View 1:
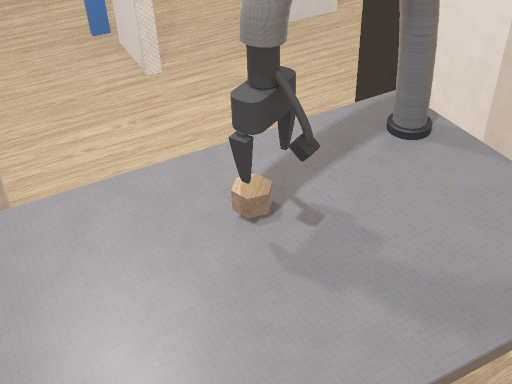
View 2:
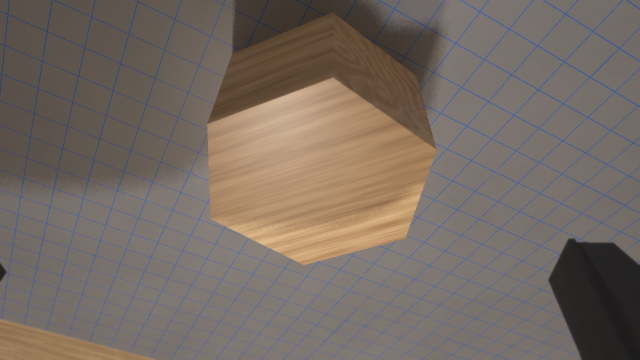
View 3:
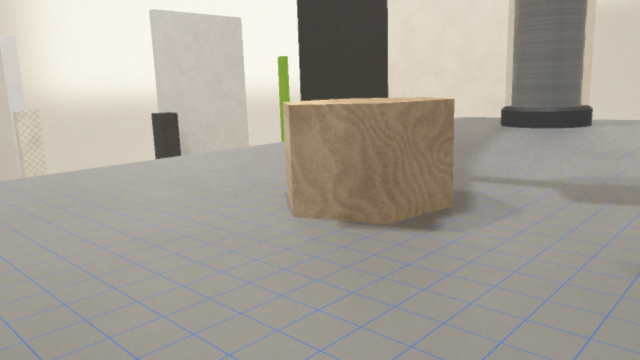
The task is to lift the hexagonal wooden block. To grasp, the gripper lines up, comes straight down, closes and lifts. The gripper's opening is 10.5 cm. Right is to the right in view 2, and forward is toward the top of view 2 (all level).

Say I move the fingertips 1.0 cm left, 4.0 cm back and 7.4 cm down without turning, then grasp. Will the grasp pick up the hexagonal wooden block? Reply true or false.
true
